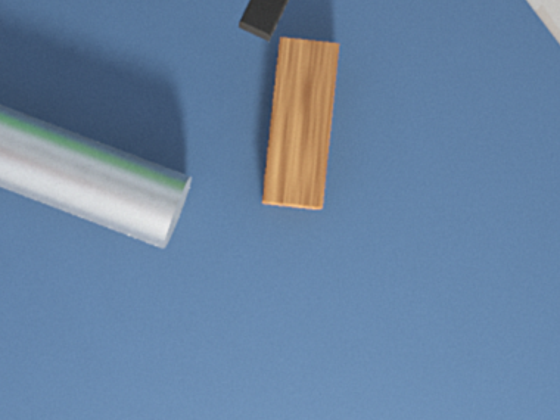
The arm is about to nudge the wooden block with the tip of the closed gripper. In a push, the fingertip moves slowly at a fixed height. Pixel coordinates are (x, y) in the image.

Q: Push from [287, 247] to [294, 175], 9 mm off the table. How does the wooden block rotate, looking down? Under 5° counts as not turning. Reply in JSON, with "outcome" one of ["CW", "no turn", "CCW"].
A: {"outcome": "no turn"}
